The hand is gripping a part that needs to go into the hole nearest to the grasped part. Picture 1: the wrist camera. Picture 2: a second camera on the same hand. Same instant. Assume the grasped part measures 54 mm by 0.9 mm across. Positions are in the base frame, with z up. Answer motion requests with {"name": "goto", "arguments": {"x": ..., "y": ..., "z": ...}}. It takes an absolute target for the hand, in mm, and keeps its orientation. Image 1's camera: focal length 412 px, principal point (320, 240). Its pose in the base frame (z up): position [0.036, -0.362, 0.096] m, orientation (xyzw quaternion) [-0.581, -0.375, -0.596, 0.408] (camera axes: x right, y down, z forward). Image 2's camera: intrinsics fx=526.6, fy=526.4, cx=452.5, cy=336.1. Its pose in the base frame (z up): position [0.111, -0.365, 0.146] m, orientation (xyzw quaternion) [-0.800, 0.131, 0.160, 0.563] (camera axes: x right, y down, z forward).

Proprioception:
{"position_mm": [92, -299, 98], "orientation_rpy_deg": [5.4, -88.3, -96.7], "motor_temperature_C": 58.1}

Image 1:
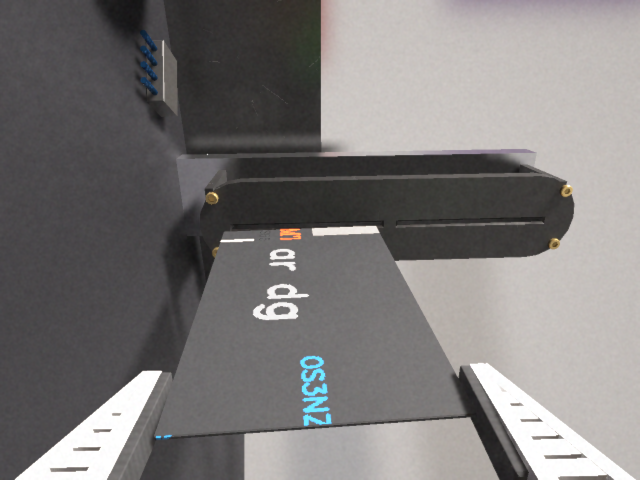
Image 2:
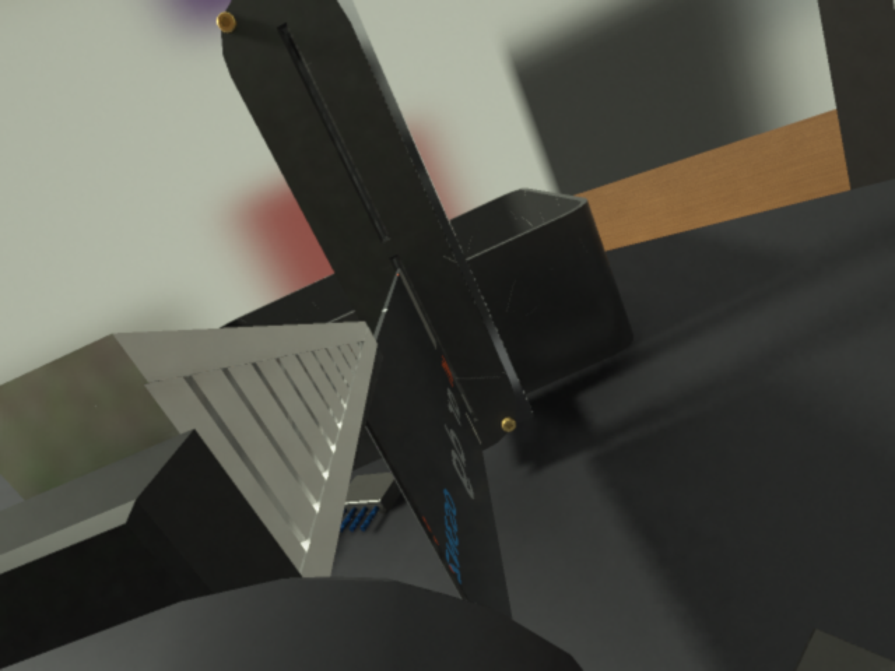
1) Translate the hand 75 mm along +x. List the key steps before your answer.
Now at [92, -299, 98]
Move by [75, 0, 0]
x: 92 + 75 = 167
y: -299 + 0 = -299
z: 98 + 0 = 98
So: {"name": "goto", "arguments": {"x": 167, "y": -299, "z": 98}}
